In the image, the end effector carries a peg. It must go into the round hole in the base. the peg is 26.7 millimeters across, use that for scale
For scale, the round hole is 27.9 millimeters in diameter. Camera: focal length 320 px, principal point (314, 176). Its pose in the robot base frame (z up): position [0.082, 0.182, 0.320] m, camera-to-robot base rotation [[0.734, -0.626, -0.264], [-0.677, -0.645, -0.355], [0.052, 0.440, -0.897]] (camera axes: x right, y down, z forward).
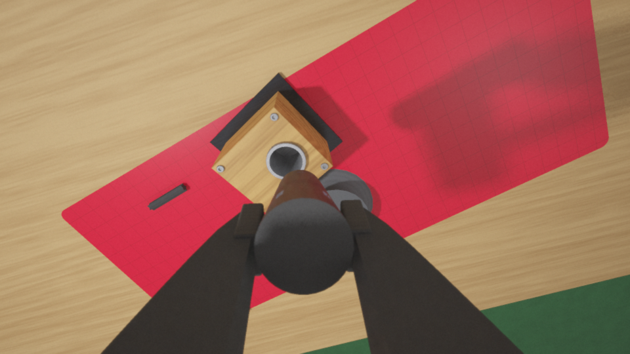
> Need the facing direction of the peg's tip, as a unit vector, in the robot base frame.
[-0.25, -0.26, -0.94]

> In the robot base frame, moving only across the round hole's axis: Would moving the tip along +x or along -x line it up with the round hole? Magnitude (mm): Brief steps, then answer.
Move right ≈ -10.5 mm, along [0.69, -0.72, 0.00]
Move to the far side ≈ 15.1 mm, along [-0.72, -0.69, 0.00]
x: -10.5 × 0.69 + 15.1 × -0.72 = -18.1 mm
Answer: -x, 18.1 mm

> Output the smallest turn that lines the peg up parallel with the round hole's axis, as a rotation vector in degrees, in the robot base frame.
[15, -14, 0]

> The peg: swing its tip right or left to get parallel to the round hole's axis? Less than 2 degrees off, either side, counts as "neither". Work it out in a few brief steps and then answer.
Tip at (300, 191)
50 mm back along its center line: (301, 207)
If it were straight, that would be at (301, 244)
The difference has a component of 1.4 px left
At about 2.22 px/mm, that's 1.4 / 2.22 = 0.6 mm
Its tail end leans asin(0.6 / 50) = 1° that way, so its tip points right
Answer: neither

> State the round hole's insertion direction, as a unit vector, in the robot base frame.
[0.00, 0.00, -1.00]

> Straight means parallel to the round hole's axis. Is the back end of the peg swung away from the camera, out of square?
No

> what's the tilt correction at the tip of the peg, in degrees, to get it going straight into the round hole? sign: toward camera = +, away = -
+21°

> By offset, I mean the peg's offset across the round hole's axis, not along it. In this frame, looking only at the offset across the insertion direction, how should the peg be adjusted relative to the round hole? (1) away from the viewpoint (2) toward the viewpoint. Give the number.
1

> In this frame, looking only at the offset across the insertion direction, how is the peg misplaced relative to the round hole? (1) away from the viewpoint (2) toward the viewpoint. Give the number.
2
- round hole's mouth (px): (286, 162)
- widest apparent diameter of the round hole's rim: 33 px
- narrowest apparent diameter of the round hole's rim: 30 px
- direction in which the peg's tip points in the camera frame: [-0.06, -0.09, 0.99]
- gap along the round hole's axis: 78.7 mm
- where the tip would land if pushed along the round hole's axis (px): (299, 145)
